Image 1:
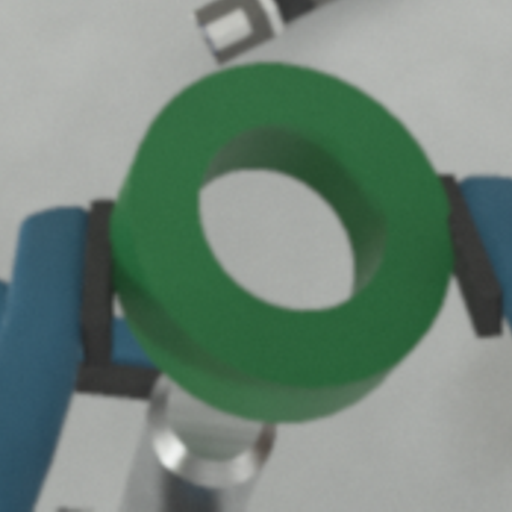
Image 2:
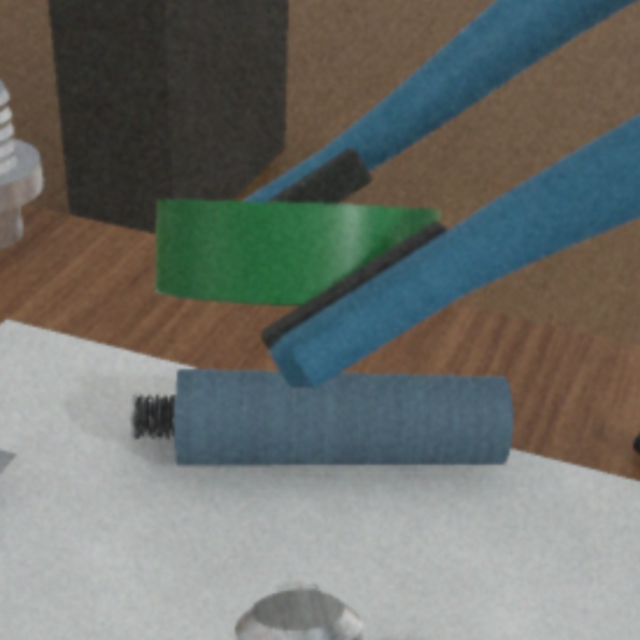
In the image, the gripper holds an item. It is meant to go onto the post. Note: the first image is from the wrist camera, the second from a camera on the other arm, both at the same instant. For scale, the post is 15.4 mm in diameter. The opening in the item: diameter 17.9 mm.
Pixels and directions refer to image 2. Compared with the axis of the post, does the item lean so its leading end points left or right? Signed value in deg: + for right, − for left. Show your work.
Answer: Leading end at [294, 295]
10 mm back along its center line: [298, 205]
If it were straight, that would be at [291, 205]
The difference has a component of 7.1 px right
At about 9.05 px/mm, that's 7.1 / 9.05 = 0.8 mm
Its rear end leans asin(0.8 / 10) = 5° that way, so its leading end points left
Answer: -5
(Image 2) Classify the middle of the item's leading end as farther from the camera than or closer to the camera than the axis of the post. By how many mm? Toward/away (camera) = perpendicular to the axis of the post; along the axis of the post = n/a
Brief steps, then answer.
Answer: Image 2: leading end at [294, 295], post at [297, 609]
Image 1: leading end at [265, 256], post at [215, 411]
Let g be the gap along the axis, d the offset away from image 2's camera, and s the offset to the right in image 2
s ≈ 1.2 mm
In image 2 it looks 34.3 mm out along the axis: 0.9 g + 0.43 d = 34.3
In image 1 it looks -0.5 mm across the axis (right is positive): 0.97 d + 0.23 s = -0.5
Solving: g = 38.5 mm, d = -0.8 mm
Answer: 0.8 mm closer
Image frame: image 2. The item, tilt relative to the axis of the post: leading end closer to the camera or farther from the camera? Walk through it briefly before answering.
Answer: If it were straight, the item would be seen about 80° from end-on
It's seen about 86° from end-on
Its rear end leans 86 - 80 = 6° farther from the camera, so its leading end points closer to the camera
Answer: closer
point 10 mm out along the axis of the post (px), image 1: [228, 373]
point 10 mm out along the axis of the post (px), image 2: [294, 531]
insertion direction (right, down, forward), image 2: [0.05, 0.97, 0.23]
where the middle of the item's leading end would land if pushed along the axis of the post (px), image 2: [307, 611]
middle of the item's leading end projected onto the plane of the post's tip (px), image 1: [207, 420]
